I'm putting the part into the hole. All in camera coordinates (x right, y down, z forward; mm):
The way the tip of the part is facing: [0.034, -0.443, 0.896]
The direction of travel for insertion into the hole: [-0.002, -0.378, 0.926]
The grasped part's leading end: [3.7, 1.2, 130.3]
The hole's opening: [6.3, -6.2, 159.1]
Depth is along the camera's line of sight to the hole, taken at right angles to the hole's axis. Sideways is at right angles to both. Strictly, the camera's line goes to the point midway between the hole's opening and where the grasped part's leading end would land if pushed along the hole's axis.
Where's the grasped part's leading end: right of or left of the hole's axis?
left
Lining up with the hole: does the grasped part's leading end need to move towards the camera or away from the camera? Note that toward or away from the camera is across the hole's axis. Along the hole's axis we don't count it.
away
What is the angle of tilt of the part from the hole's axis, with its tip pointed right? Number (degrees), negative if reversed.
2.4
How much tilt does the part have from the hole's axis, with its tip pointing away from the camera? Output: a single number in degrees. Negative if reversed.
-3.9
